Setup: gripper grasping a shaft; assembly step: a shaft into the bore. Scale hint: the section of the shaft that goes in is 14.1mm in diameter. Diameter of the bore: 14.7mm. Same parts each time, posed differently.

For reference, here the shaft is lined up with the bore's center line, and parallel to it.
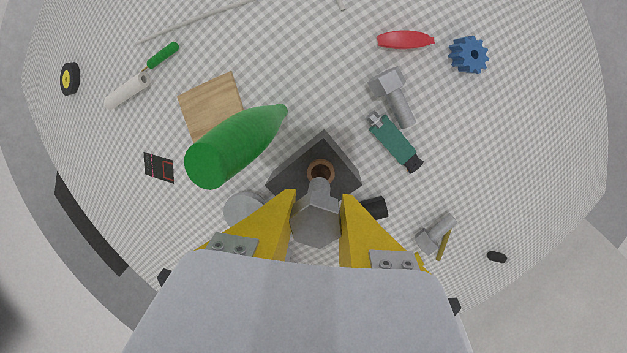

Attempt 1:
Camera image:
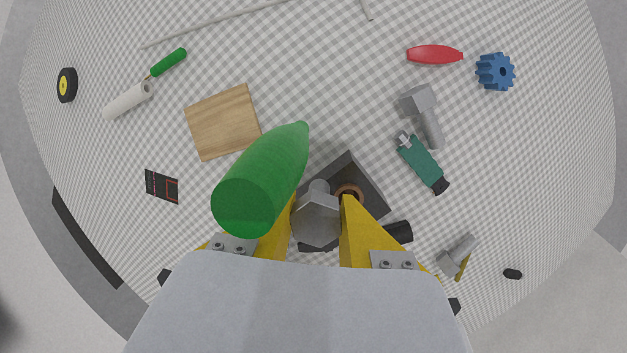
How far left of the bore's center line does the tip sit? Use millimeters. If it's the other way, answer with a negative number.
19.2
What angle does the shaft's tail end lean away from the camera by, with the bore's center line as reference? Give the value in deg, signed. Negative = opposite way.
0.0
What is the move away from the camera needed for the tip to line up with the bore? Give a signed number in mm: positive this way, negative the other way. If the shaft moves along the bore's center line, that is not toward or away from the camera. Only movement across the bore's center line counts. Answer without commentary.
9.3
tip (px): x=319, y=188

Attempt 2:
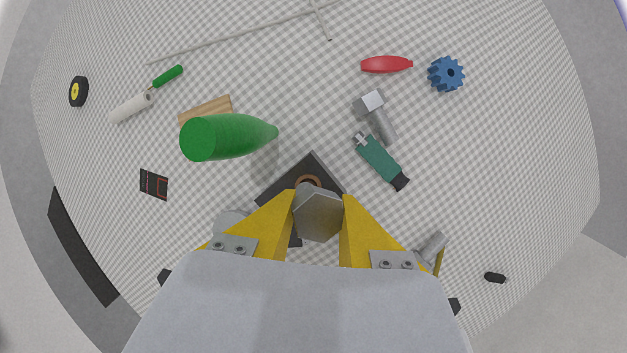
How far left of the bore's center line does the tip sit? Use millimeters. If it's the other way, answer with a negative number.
0.1
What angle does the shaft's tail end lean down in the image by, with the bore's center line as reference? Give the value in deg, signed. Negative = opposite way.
1.5
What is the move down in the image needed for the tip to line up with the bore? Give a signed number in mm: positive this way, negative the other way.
3.3
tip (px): x=305, y=192

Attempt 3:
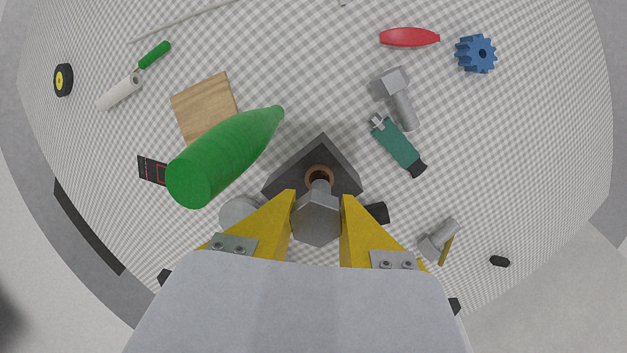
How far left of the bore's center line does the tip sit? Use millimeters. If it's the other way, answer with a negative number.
-1.5
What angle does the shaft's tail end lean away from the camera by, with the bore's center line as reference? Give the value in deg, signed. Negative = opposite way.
-4.1
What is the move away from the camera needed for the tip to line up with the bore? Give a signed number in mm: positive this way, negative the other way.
-1.0
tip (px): x=320, y=188
